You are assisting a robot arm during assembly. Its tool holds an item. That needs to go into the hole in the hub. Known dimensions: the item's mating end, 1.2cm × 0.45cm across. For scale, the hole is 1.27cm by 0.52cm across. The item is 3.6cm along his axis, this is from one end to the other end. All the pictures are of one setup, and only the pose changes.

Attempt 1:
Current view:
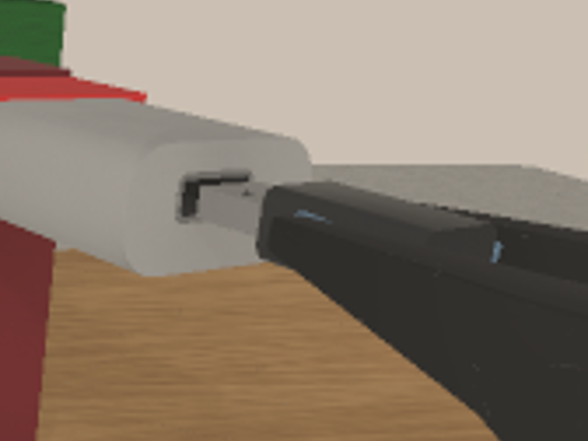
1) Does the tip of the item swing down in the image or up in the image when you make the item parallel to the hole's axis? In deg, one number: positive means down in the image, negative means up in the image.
0
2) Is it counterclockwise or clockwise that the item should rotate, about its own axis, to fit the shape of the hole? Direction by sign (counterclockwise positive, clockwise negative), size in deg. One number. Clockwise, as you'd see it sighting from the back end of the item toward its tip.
0

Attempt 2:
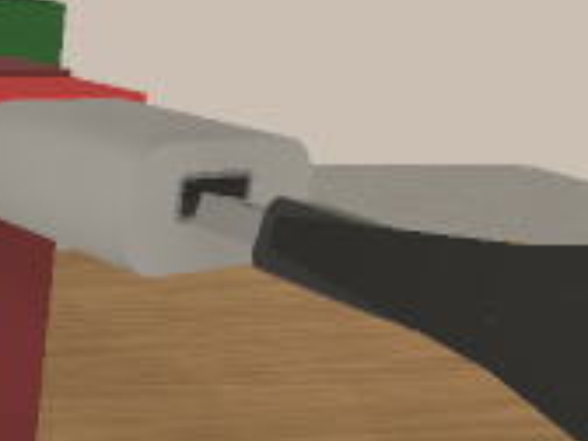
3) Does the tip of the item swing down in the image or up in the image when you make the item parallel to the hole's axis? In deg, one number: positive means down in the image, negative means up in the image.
+2
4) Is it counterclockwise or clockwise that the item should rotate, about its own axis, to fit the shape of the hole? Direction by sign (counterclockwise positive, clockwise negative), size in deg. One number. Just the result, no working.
+11

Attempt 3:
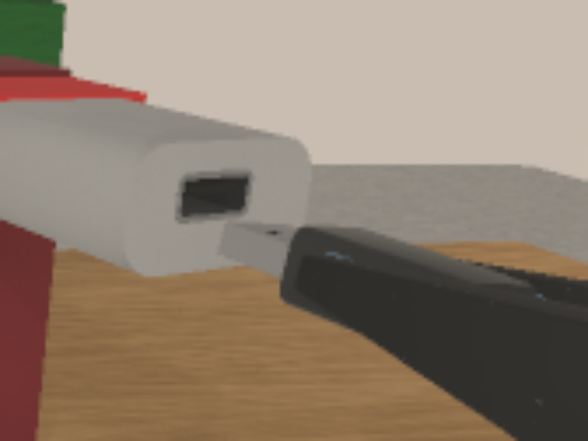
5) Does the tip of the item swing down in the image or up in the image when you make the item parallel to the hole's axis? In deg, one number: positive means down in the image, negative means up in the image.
+1
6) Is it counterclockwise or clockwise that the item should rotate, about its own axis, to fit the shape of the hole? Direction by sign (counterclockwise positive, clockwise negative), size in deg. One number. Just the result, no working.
+6

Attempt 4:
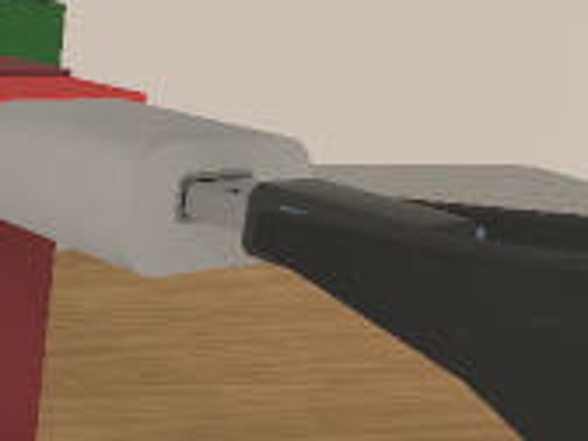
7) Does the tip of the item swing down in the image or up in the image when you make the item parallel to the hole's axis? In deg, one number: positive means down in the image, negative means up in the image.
0
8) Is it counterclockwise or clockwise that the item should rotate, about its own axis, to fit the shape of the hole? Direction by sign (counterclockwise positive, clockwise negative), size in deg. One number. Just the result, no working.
0

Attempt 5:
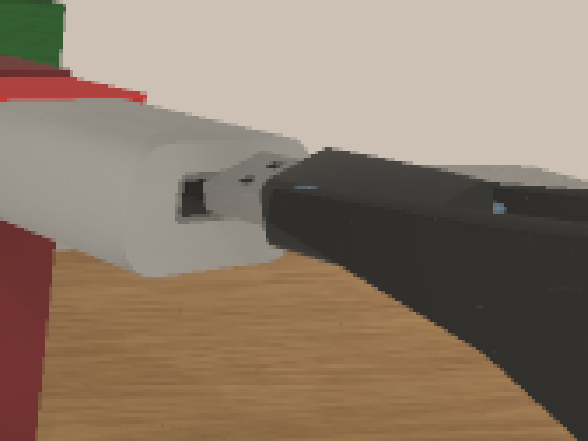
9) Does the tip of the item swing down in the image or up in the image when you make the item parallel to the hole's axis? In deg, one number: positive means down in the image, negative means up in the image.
-2
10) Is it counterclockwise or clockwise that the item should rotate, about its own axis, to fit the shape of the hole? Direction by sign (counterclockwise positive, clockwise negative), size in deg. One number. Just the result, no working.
-20

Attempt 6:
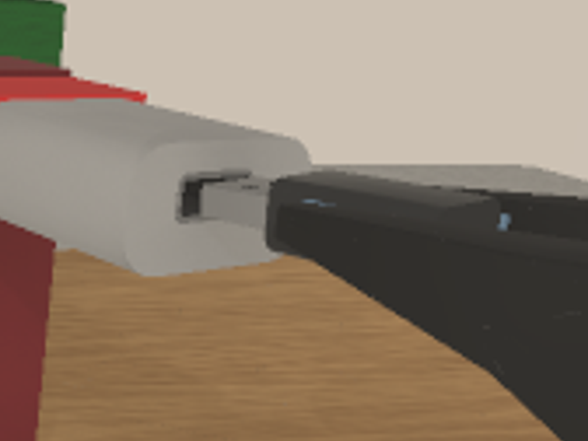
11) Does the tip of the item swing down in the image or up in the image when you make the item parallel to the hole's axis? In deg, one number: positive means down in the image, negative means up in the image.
-4
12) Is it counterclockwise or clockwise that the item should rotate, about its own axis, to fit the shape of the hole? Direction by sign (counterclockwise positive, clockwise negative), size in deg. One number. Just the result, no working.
-2

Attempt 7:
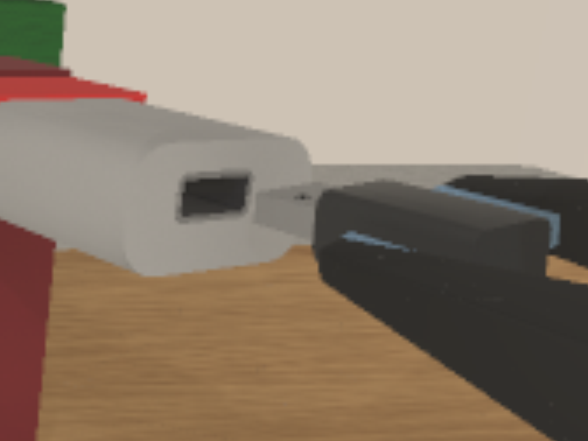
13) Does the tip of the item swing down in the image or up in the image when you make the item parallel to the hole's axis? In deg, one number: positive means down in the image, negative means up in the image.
0
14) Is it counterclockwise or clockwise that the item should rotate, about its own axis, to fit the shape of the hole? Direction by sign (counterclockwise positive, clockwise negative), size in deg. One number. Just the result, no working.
-5

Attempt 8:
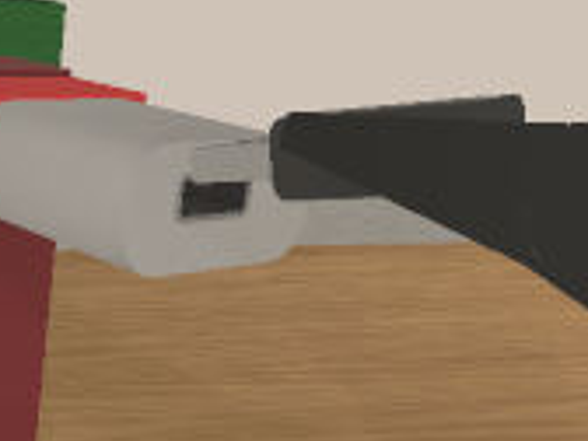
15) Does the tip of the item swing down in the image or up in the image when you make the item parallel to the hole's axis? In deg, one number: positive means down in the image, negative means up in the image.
-16
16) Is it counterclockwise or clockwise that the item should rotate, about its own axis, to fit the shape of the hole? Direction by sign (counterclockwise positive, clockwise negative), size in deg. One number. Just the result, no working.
-3
